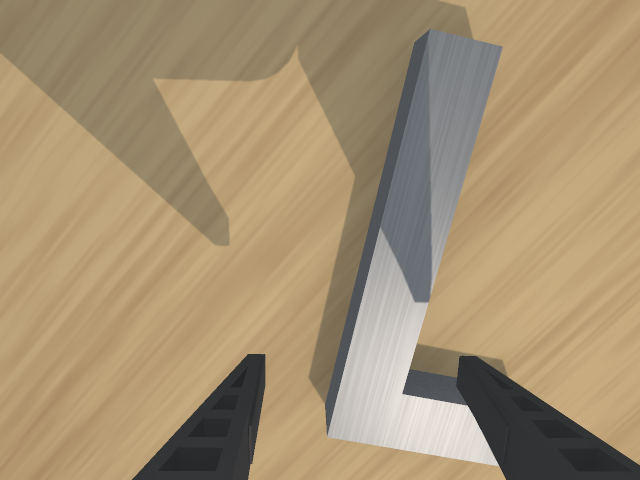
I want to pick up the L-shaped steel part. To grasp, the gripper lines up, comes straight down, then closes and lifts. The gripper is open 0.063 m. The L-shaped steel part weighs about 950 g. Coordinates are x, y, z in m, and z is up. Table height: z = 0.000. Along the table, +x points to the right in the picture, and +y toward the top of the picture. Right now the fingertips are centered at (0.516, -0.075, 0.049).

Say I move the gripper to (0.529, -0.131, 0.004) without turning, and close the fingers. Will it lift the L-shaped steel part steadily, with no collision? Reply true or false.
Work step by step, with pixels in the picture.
Open fingertips: (306, 427) and (443, 428)
Their height above the table: 0.004 m
Way in: a finger hits the L-shaped steel part at (456, 457).
Answer: false
